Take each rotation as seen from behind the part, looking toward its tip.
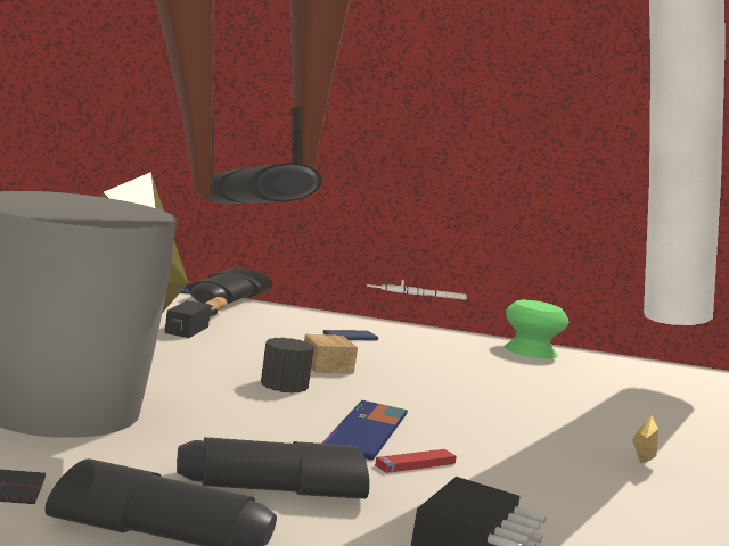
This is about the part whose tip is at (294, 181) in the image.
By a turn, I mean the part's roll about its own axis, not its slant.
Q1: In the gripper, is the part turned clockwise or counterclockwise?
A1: Clockwise
